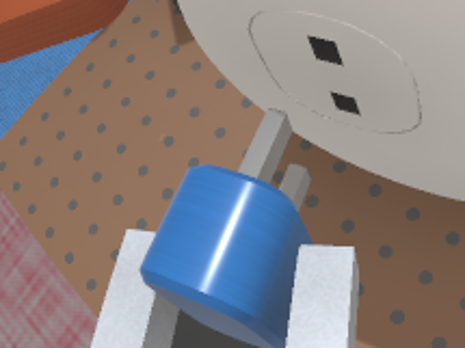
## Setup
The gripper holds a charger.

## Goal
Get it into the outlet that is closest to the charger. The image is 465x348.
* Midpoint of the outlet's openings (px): (336, 79)
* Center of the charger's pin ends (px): (291, 145)
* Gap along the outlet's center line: 16 mm
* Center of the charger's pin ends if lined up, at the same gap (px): (307, 144)
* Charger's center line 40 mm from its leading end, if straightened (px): (215, 320)
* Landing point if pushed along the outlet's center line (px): (320, 83)
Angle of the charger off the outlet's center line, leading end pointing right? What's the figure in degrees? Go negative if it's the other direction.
-1
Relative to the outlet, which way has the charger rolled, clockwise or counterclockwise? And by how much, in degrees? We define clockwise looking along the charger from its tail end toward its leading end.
Clockwise, 2°
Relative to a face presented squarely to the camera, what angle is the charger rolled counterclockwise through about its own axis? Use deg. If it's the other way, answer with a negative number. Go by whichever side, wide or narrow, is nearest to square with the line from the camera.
22
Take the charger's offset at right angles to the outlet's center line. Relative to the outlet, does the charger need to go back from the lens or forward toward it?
Forward toward the lens, 6 mm.
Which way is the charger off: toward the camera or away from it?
Away from the camera, 6 mm.
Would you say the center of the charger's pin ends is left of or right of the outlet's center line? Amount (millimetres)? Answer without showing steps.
Left, 3 mm
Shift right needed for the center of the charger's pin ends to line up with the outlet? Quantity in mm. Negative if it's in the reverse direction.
3
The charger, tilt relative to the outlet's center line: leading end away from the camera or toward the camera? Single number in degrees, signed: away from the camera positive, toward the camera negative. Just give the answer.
8
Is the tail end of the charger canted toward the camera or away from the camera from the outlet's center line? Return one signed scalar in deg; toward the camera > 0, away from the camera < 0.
8
